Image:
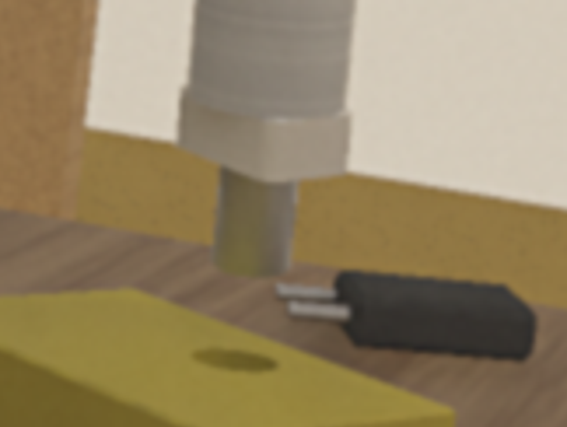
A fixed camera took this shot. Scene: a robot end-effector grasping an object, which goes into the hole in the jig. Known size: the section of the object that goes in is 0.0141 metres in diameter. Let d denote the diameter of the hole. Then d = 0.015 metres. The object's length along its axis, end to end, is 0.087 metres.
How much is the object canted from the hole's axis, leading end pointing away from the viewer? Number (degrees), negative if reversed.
6
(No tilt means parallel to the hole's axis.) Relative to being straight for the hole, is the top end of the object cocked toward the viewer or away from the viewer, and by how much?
Toward the viewer, 6°
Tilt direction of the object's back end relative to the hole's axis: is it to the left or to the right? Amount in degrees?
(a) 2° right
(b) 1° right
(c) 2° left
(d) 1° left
c
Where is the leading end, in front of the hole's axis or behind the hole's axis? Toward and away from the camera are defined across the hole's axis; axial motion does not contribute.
Behind
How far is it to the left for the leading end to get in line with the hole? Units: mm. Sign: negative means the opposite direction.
0.6
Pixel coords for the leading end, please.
[250, 266]
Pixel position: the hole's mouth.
[235, 360]
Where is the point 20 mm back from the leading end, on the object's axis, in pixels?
[260, 158]
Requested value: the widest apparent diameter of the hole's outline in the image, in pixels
89
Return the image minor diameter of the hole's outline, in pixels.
21
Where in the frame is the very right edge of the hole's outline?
[279, 365]
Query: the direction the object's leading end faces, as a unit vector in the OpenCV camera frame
[-0.10, 0.96, 0.28]
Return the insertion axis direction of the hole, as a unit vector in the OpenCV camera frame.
[-0.13, 0.97, 0.18]
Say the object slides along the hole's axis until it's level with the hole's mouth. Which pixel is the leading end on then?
[242, 326]
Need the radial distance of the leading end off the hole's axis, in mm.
26.7
